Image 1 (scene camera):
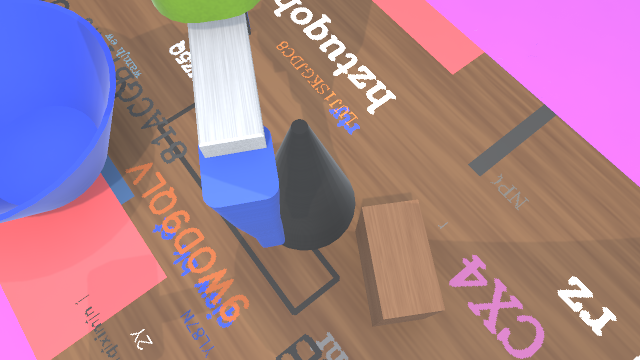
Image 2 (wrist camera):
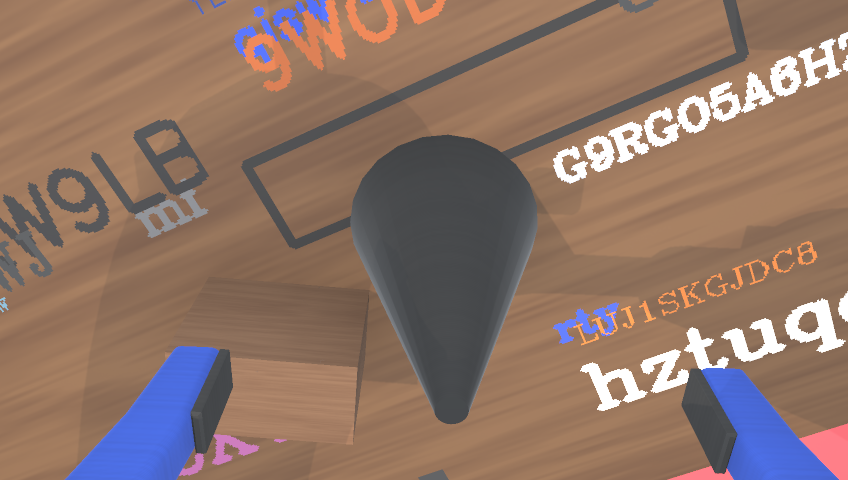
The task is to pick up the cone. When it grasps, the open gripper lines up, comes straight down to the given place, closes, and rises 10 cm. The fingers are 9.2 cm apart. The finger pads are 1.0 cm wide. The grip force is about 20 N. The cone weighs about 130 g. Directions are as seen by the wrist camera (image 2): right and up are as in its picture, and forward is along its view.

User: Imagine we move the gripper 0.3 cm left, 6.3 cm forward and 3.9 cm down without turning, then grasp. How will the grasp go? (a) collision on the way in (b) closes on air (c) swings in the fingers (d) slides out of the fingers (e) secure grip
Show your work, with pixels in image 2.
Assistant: Open fingertips: (282, 462) and (596, 474)
Their height above the table: 7.6 cm
Way in: clear.
Between the pads: nothing. They close 2.7 cm to the side of it.
Answer: b
